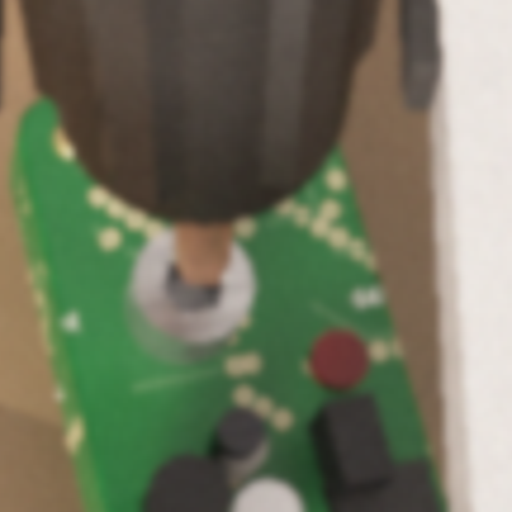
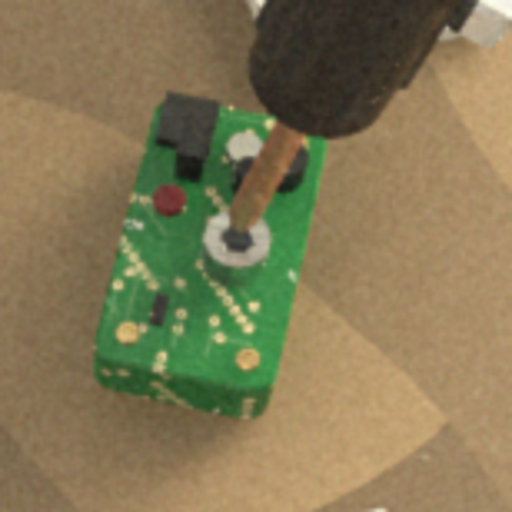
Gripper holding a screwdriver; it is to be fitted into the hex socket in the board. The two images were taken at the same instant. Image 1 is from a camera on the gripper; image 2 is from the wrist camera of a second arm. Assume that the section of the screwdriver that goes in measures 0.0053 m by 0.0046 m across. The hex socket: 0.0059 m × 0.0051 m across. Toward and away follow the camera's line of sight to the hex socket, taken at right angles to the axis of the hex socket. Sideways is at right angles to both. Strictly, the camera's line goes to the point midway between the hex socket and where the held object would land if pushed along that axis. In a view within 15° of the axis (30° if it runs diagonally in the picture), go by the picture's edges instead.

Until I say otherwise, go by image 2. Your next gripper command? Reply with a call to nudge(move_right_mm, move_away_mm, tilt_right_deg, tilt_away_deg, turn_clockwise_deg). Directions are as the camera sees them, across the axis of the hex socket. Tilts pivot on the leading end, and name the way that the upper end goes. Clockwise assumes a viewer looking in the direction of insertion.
nudge(0.0, 0.0, -9, 0, -14)
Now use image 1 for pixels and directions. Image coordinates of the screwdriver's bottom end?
(203, 261)
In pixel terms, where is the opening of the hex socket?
(193, 282)
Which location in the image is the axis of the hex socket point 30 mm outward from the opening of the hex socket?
(247, 164)
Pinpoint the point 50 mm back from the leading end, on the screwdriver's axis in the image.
(202, 55)
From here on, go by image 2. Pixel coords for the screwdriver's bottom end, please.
(241, 219)
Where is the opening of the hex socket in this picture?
(237, 238)
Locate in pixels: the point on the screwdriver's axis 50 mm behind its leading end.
(331, 53)
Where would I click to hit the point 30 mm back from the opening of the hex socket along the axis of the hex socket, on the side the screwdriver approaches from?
(257, 140)
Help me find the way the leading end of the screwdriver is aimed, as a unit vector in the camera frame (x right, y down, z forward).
[-0.15, 0.34, 0.93]
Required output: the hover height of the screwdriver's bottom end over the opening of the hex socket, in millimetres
6.0 mm
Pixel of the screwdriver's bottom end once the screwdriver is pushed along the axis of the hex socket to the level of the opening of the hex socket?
(237, 238)
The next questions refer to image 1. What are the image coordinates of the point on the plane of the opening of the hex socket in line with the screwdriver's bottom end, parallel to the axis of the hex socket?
(193, 283)
